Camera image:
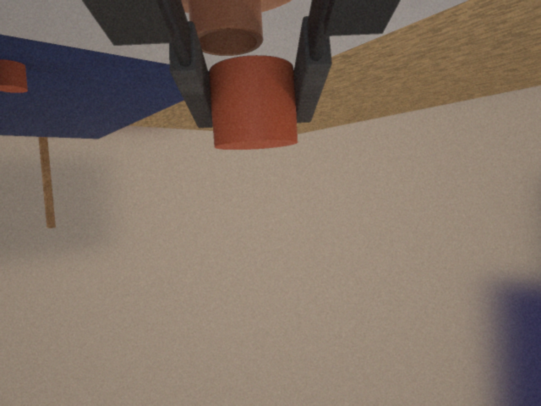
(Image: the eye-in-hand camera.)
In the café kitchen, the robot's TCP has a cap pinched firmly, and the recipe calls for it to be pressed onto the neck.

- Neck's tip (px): (227, 43)
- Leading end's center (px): (251, 70)
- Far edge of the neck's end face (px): (229, 55)
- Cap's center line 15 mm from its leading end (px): (254, 112)
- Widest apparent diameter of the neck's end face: 69 px
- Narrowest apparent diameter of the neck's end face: 28 px
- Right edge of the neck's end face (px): (261, 42)
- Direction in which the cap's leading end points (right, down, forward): [-0.06, -1.00, -0.06]
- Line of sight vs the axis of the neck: 69 degrees
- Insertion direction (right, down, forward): [-0.06, -1.00, -0.05]
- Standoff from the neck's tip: 9.0 mm
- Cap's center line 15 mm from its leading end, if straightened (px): (253, 112)

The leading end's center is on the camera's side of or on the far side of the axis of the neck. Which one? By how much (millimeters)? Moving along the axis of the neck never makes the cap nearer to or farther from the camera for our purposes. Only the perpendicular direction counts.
1.5 mm to the far side

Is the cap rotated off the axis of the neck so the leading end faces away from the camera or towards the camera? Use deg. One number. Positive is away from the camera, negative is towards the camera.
-1
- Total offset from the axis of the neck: 8.0 mm
